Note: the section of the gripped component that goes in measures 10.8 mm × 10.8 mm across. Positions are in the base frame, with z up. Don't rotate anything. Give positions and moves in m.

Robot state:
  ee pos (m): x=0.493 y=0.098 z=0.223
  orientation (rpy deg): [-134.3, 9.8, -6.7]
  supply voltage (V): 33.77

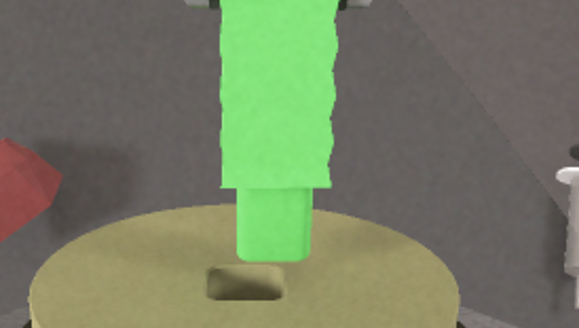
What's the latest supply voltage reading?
33.77 V

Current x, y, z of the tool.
x=0.493 y=0.098 z=0.223

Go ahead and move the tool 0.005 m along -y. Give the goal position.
x=0.493 y=0.093 z=0.223
